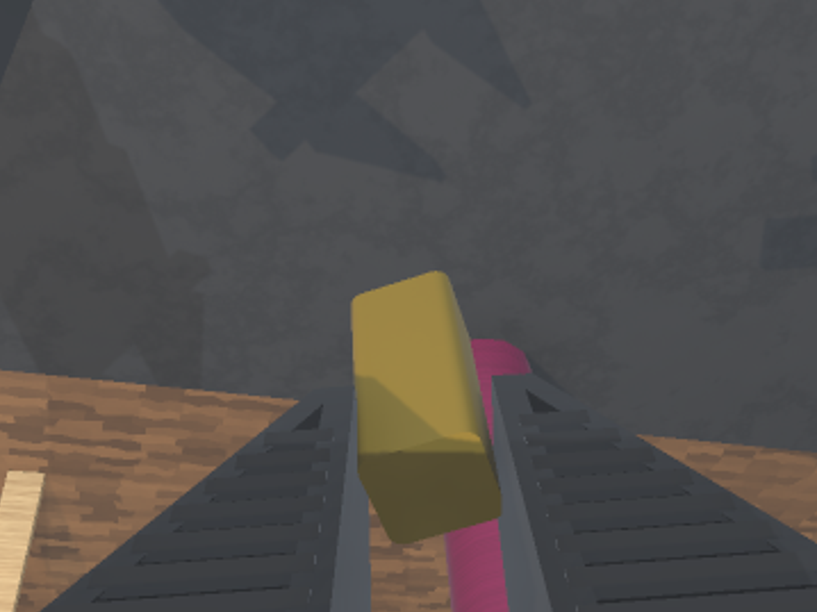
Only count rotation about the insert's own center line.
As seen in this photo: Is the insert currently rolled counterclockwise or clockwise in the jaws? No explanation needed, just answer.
counterclockwise

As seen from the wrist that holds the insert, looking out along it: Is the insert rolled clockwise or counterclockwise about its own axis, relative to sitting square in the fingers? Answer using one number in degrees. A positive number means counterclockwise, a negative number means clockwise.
14

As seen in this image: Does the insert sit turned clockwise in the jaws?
no
